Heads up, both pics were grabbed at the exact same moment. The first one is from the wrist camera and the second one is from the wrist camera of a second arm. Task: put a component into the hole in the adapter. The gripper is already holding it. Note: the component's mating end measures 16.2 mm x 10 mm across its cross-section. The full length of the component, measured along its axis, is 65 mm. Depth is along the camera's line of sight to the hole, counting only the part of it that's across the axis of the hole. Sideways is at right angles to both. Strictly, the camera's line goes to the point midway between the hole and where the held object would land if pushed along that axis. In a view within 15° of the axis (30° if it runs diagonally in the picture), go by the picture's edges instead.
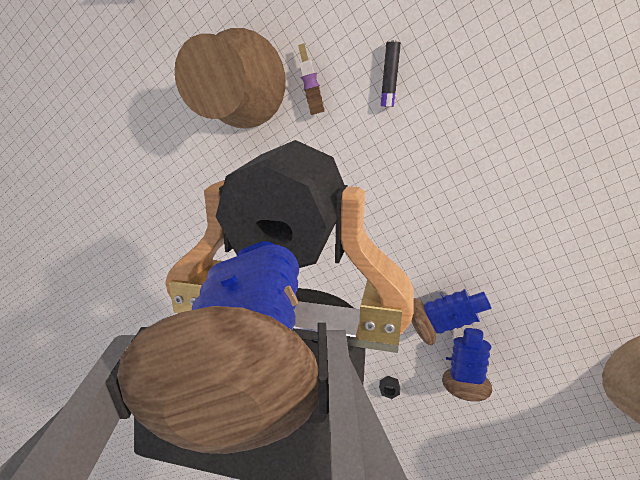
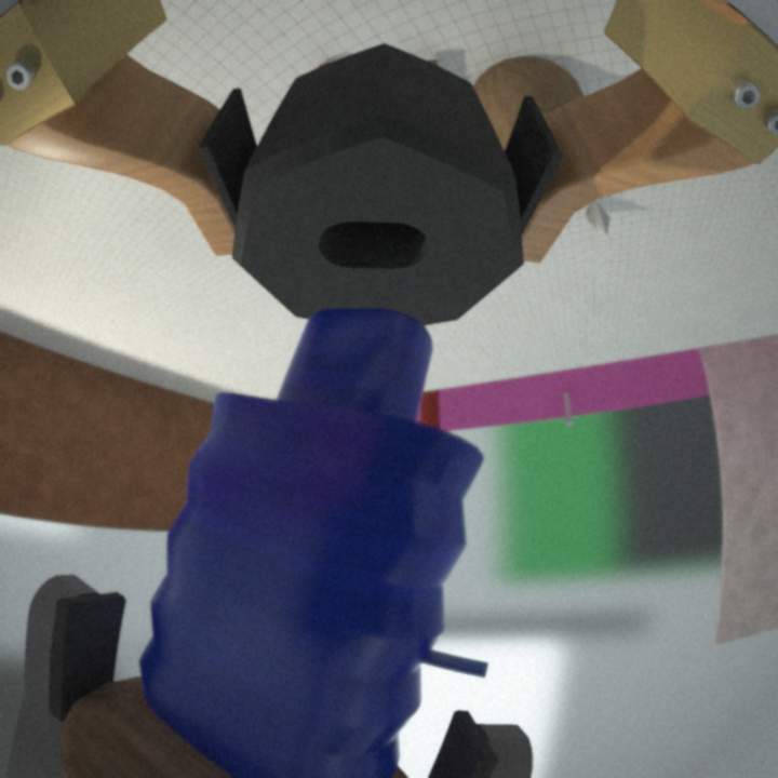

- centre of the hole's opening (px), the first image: (272, 232)
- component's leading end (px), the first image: (258, 255)
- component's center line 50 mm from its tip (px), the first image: (228, 360)
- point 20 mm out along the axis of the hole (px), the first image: (253, 256)
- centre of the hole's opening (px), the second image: (373, 246)
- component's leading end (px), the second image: (368, 331)
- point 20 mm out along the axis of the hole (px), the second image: (369, 368)
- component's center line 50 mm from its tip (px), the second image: (252, 735)
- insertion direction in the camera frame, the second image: [0.01, -0.93, 0.38]
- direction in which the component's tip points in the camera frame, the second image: [0.25, -0.89, 0.38]
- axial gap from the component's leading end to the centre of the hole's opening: 16 mm
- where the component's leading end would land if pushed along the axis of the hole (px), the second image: (372, 237)
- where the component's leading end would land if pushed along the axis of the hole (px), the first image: (273, 236)

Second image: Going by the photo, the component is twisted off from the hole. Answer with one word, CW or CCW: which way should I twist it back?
CW

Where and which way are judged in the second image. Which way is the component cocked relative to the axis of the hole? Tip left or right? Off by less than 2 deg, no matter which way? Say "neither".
right

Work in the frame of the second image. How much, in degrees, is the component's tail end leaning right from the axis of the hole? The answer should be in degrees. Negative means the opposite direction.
-14.1

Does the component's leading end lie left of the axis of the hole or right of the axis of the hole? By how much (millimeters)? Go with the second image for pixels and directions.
0 mm

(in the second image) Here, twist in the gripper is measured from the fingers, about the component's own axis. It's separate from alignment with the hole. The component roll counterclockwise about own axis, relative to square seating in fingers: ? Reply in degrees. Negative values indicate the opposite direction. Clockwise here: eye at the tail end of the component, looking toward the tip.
20.9

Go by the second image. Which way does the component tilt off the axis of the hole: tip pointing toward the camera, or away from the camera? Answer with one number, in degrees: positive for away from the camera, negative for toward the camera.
0.4

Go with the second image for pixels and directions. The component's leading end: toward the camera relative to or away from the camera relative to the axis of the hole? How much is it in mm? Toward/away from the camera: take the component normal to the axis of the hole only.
toward, 2 mm

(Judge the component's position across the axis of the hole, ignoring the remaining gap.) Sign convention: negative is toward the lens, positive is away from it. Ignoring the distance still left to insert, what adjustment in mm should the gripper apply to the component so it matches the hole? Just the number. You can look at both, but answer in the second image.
2
